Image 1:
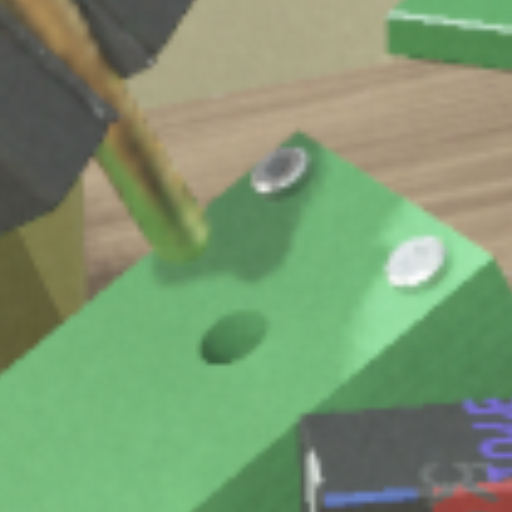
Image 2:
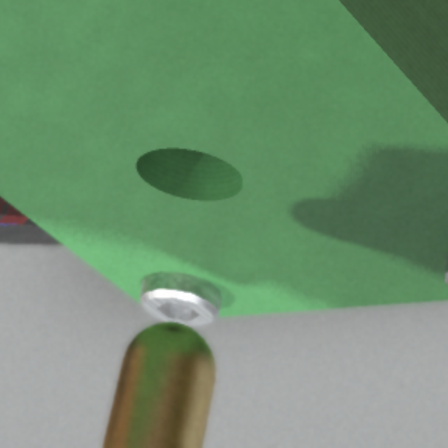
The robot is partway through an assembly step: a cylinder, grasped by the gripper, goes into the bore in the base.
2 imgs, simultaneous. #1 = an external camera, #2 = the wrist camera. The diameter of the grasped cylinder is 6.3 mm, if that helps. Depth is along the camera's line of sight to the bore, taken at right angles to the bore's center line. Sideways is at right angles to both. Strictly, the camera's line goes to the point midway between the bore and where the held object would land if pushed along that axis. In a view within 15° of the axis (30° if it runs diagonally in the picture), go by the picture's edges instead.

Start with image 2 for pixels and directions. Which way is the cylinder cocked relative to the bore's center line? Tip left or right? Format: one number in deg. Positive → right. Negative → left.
2
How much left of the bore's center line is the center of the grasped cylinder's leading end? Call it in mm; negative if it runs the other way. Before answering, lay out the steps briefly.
Tip at (178, 326), bore at (189, 175)
Gap along the axis ≈ 10.8 mm
Pushed straight in, it lands at (203, 181)
Its miss has a component of 15.1 px right
Scale that way ≈ 14.19 px/mm
Offset = 15.1 / 14.19 = 1.1 mm
Final answer: -1.1
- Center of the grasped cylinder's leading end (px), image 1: (192, 253)
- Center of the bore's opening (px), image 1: (233, 336)
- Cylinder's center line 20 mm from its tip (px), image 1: (103, 111)
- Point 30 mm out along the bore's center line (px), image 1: (97, 122)
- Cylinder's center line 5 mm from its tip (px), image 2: (162, 399)
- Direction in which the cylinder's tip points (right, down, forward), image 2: [0.23, -0.78, 0.58]
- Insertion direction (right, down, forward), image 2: [0.19, -0.78, 0.60]
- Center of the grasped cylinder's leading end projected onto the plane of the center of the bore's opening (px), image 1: (239, 328)
